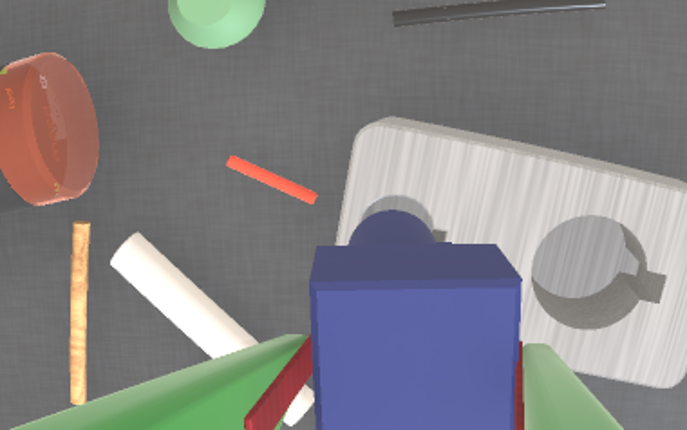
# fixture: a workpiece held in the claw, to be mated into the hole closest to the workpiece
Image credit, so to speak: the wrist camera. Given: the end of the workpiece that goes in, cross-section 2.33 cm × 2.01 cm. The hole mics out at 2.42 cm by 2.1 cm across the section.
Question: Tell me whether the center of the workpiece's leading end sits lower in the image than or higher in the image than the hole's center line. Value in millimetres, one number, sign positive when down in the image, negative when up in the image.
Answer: -4
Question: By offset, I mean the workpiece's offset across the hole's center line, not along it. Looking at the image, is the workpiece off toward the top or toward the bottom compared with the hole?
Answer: It's off toward the top of the image.
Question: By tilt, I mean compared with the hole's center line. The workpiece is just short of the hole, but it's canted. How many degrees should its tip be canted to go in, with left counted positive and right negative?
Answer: -8°
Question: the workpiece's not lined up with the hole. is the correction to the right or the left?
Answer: to the left
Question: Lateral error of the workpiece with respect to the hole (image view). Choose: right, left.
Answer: Right
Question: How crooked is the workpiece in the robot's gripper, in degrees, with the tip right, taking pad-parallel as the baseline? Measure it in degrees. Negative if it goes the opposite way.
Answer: -11
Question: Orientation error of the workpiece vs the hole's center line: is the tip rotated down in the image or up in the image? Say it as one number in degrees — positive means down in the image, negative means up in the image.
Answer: -1
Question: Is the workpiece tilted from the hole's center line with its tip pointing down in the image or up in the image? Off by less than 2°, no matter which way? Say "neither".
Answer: neither
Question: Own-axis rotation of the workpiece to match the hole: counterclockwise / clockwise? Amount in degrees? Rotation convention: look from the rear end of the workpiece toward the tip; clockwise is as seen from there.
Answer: Clockwise, 11°
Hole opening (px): (395, 233)
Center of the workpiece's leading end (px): (392, 253)
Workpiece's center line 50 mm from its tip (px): (405, 323)
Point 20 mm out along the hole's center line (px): (388, 247)
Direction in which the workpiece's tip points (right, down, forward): [-0.12, -0.34, 0.93]
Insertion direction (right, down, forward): [0.02, -0.31, 0.95]
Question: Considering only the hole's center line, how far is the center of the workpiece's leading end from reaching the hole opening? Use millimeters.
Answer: Can't tell exactly from nearly end-on: roughly 24 to 48 mm. A side view would settle it.
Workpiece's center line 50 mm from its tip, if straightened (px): (363, 317)
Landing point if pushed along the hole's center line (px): (407, 220)
